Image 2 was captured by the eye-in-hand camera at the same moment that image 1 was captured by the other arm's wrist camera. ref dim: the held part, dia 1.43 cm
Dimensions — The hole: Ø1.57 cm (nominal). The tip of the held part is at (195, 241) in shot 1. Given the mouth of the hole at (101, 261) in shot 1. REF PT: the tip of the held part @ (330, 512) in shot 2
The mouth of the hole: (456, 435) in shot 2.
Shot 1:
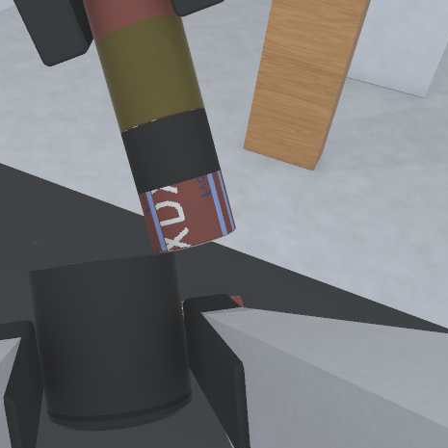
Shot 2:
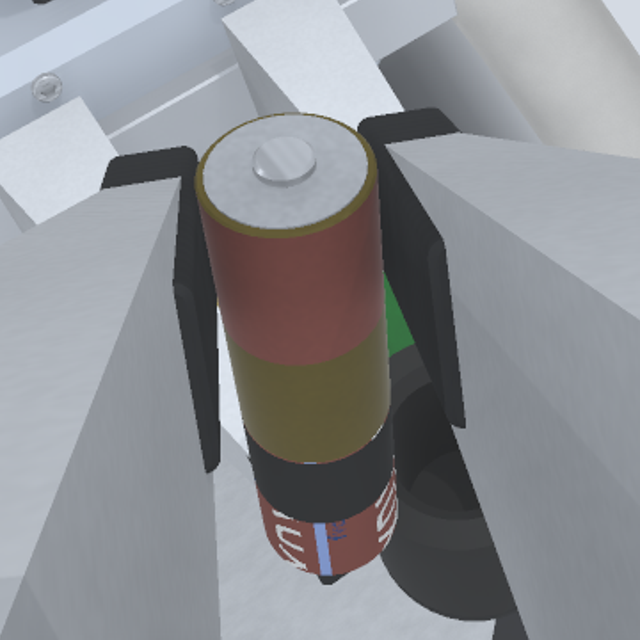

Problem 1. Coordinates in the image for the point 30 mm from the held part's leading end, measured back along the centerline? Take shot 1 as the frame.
(146, 62)

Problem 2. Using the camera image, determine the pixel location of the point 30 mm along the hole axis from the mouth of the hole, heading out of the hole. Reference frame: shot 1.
(77, 80)

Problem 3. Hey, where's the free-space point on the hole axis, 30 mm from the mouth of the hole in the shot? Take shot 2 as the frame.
(430, 294)

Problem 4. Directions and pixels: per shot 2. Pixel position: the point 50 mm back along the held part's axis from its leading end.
(285, 167)

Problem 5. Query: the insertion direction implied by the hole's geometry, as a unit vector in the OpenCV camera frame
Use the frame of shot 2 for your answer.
[0.17, 0.65, 0.74]

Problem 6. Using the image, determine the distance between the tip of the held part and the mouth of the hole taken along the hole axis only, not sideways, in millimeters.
1.4 mm

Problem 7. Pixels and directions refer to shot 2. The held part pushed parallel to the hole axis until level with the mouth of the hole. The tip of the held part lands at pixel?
(332, 517)

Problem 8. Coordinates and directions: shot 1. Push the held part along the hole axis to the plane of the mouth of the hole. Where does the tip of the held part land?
(196, 249)

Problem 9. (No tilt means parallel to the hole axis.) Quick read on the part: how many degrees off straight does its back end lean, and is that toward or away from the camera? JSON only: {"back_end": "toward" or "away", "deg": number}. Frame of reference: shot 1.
{"back_end": "toward", "deg": 6.4}

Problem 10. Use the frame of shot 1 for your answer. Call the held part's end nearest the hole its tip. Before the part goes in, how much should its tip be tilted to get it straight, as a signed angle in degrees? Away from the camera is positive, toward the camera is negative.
-6.4°

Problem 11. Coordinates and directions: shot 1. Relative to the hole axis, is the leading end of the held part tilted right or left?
Right

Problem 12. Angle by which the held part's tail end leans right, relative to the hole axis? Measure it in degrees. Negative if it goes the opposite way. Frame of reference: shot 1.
-8.7

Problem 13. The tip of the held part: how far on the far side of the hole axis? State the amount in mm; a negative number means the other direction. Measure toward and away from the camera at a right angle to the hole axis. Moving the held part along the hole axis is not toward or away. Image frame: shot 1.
1.3

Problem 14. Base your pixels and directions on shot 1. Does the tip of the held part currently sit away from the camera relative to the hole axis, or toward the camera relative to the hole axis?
Away

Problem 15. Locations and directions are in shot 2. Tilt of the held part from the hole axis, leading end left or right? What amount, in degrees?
Left, 7.2°
